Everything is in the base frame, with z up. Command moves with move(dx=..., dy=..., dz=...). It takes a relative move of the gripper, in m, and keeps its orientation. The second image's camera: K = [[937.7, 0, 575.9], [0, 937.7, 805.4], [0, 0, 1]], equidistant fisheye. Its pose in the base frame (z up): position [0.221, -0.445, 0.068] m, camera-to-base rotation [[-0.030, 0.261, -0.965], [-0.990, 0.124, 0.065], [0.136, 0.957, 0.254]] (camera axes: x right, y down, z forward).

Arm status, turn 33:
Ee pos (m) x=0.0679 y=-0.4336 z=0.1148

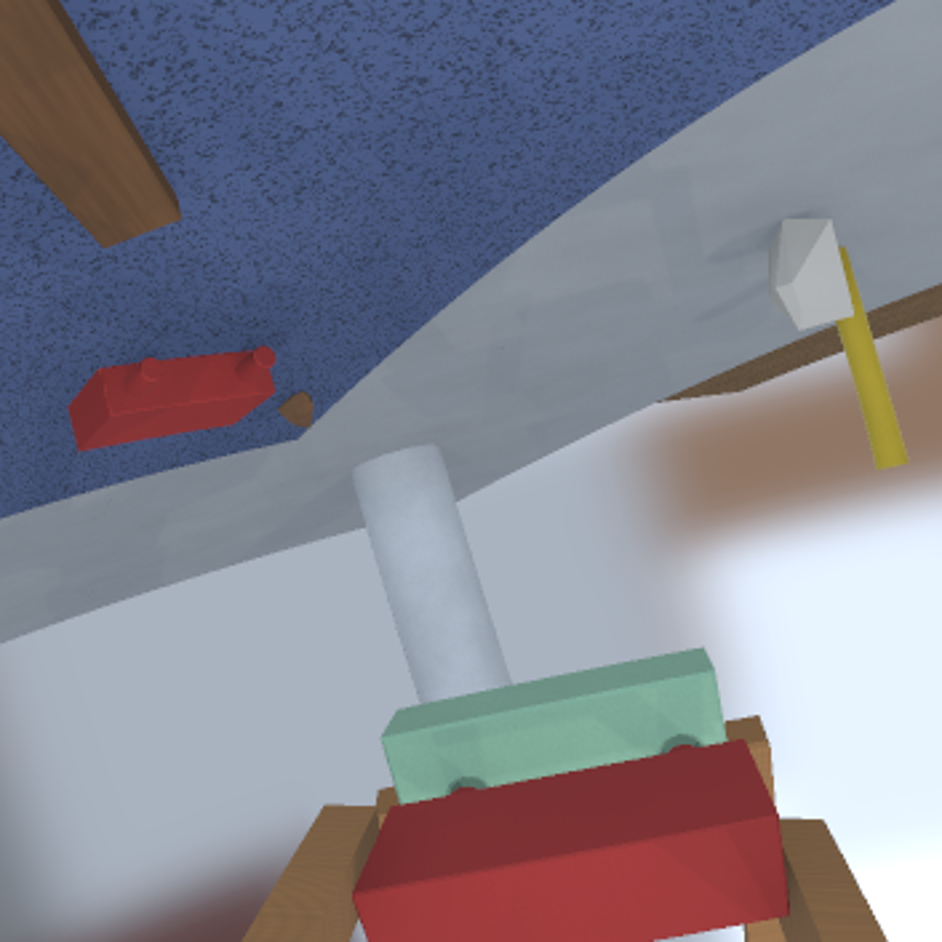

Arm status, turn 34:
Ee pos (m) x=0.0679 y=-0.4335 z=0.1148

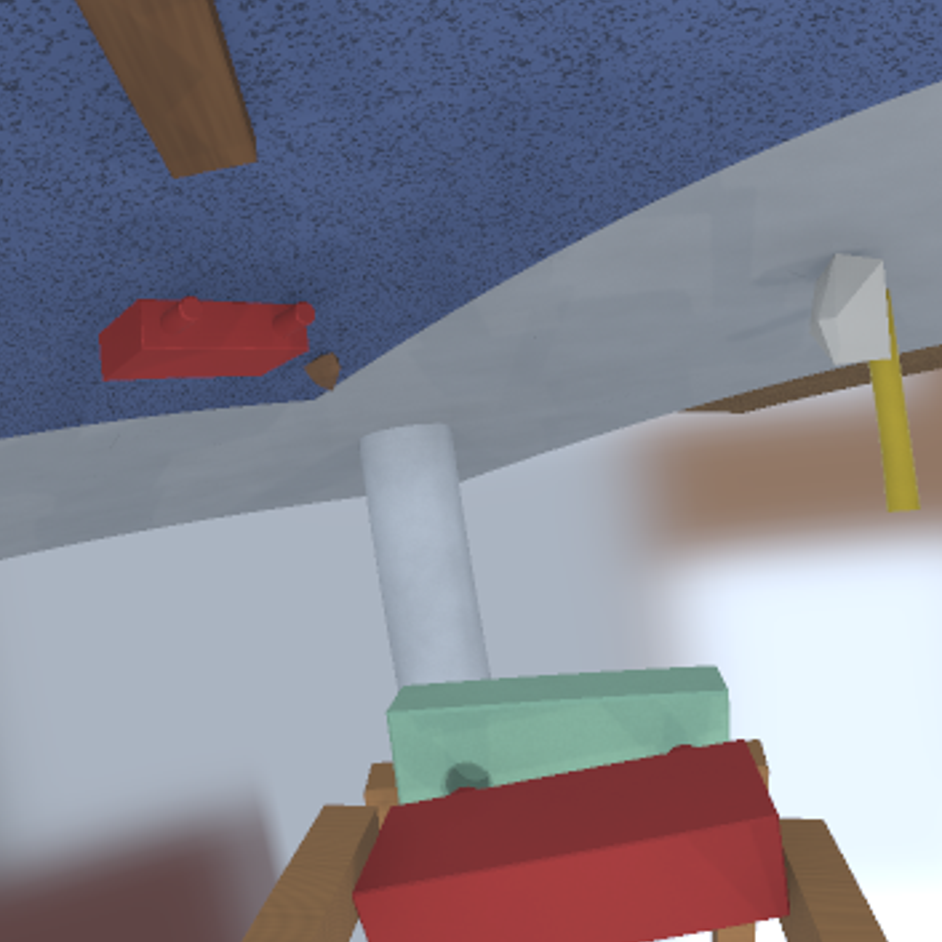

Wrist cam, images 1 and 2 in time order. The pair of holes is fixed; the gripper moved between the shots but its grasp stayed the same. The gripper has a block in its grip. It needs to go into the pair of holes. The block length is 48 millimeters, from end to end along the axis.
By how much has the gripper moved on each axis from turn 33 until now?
x=0.0000 y=0.0001 z=0.0000
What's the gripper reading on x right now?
0.0679
